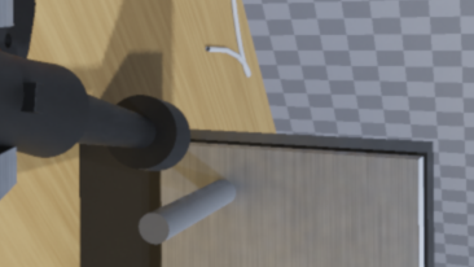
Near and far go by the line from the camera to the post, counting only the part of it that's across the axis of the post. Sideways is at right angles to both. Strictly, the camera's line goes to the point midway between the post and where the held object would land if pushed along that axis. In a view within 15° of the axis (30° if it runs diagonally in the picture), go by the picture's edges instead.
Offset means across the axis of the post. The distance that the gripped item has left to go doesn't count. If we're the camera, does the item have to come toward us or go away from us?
away from us
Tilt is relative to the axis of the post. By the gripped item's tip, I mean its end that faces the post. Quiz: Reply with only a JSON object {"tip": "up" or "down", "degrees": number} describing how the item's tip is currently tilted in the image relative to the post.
{"tip": "down", "degrees": 9}
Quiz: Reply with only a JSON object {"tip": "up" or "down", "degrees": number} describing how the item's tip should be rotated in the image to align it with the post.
{"tip": "up", "degrees": 9}
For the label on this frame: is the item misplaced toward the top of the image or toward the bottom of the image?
Top
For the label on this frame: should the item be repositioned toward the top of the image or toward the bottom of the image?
Bottom
